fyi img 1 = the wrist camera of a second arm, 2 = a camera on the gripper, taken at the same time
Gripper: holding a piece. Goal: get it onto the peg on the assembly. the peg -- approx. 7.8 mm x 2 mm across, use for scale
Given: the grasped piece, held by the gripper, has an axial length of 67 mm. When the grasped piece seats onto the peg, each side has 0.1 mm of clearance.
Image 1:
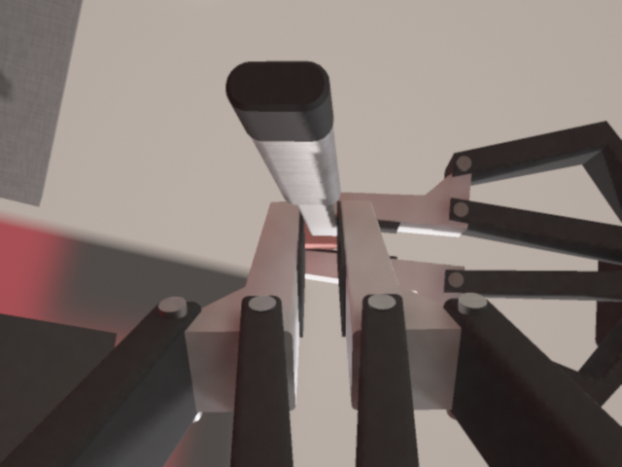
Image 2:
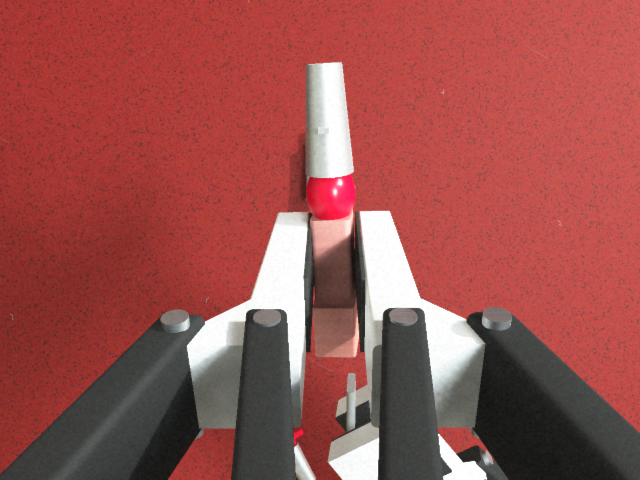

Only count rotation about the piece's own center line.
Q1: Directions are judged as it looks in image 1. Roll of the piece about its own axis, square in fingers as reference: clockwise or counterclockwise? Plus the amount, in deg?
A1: Counterclockwise, 7°
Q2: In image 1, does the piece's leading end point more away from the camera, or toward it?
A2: Toward
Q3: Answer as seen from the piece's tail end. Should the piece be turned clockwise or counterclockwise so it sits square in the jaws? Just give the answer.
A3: Counterclockwise
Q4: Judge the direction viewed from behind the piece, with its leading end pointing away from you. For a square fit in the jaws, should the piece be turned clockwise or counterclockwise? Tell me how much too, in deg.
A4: Counterclockwise, 7°
